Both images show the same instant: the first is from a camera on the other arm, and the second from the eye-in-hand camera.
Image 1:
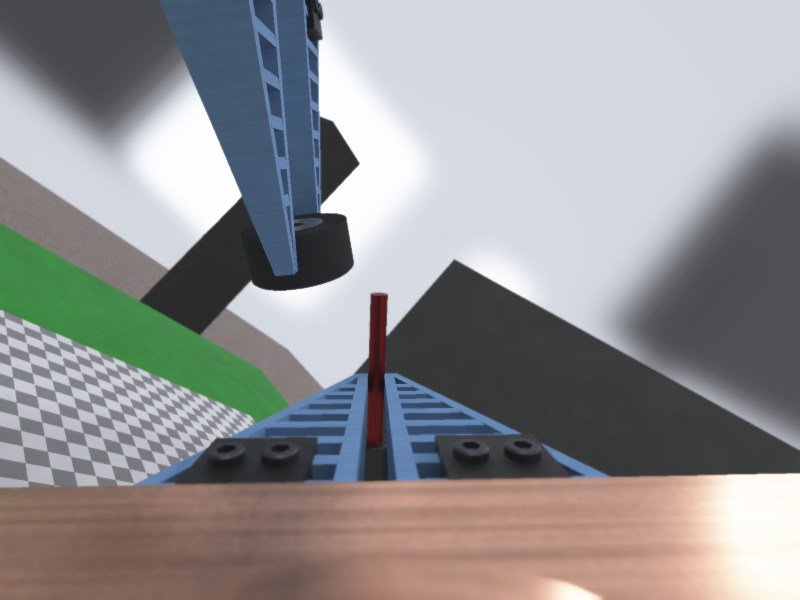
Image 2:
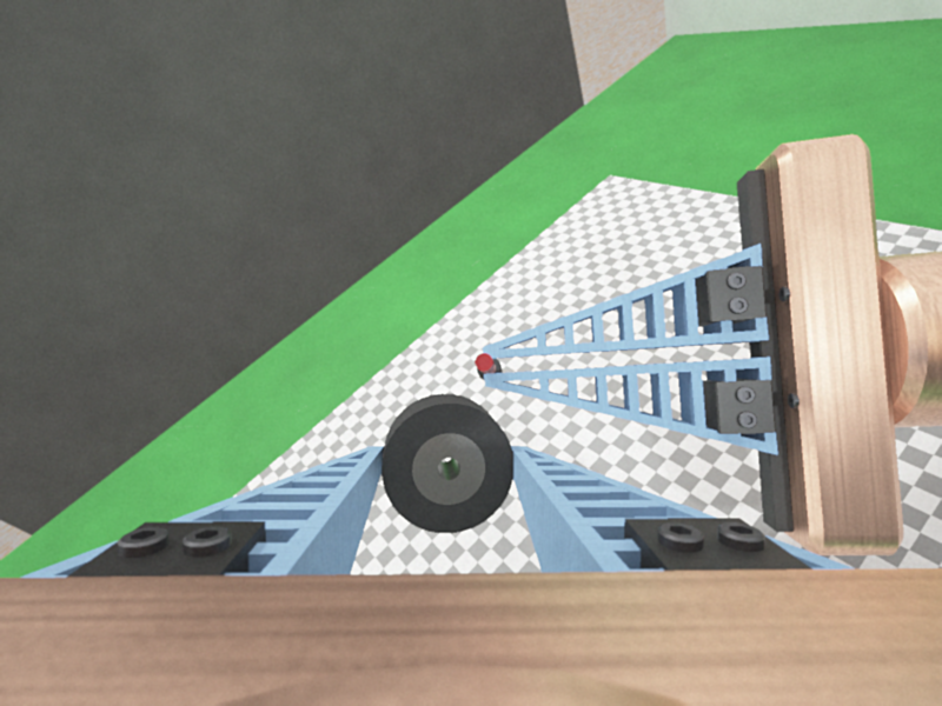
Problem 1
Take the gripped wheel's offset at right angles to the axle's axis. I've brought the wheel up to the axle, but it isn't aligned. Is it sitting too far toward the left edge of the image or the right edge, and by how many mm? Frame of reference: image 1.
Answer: The left edge, 26 mm
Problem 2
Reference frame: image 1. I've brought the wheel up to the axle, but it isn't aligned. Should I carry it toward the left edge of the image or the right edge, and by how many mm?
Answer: The right edge, 26 mm
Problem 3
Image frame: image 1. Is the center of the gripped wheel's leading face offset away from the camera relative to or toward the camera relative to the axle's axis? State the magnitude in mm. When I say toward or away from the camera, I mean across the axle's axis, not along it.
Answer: Away, 16 mm
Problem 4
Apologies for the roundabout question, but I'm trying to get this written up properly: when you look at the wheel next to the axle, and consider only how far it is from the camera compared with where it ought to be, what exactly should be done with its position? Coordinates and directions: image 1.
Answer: Move it closer to the camera
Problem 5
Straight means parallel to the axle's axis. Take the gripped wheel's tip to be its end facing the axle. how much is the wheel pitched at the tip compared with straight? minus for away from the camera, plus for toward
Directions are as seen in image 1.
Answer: -10°
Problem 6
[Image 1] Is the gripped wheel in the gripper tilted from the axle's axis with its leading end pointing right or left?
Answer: Right
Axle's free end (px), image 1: [379, 294]
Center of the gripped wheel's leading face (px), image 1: [304, 272]
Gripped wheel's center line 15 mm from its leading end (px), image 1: [295, 231]
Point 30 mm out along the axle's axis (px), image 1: [382, 202]
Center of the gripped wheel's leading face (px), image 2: [443, 451]
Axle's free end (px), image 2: [483, 361]
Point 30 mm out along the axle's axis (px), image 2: [478, 355]
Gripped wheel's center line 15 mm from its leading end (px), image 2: [448, 466]
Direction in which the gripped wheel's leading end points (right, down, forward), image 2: [-0.11, -0.09, 0.99]
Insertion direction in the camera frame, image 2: [0.09, 0.06, 0.99]
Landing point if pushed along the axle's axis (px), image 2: [445, 449]
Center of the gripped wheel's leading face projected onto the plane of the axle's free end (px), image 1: [304, 284]
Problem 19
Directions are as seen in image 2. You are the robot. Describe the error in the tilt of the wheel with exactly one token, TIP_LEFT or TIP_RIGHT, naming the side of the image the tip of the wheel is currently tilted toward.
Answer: TIP_LEFT
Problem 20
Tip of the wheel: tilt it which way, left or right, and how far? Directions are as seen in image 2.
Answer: 11° to the right
